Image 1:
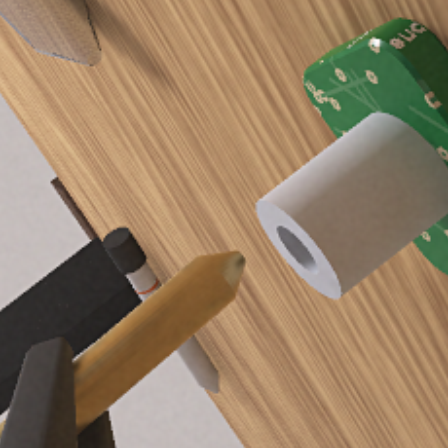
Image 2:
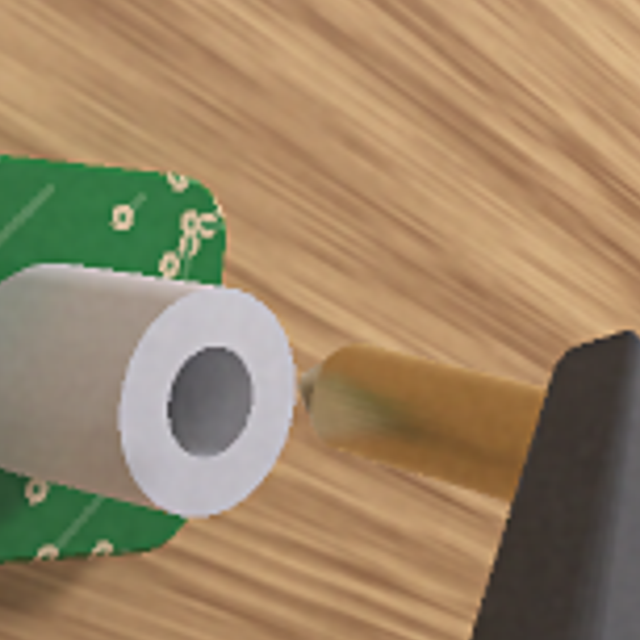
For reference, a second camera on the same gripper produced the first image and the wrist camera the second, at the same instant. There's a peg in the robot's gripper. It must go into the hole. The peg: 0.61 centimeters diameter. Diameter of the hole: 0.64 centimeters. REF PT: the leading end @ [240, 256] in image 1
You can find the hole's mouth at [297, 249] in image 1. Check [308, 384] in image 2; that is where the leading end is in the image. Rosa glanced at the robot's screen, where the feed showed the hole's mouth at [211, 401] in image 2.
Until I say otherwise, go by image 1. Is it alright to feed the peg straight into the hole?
No. Swing the peg's tail end 3° toward the top of the picture and 3° away from the viewer, pivoting on its leading end. Shift the peg 3.1 mm toward the bottom of the picture and 1.0 mm toward the viewer. Then push it straight in.
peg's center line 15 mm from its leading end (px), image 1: [135, 346]
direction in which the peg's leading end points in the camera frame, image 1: [0.77, -0.64, 0.09]
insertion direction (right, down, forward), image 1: [0.79, -0.61, 0.04]
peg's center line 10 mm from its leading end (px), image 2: [432, 418]
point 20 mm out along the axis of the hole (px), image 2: [471, 454]
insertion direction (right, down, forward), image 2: [-0.77, -0.06, 0.64]
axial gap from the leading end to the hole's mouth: 4.9 mm
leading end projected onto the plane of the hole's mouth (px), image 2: [250, 374]
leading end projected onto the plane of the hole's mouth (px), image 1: [276, 228]
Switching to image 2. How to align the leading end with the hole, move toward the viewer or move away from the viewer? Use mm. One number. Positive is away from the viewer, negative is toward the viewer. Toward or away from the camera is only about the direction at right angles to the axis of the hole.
-2.6
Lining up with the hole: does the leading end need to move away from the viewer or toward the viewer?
toward
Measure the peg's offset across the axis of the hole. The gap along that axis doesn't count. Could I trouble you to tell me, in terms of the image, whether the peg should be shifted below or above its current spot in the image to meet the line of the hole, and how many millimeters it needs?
Below, 2.0 mm
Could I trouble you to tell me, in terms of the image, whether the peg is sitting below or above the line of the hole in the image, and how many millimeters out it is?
Above, 2.0 mm
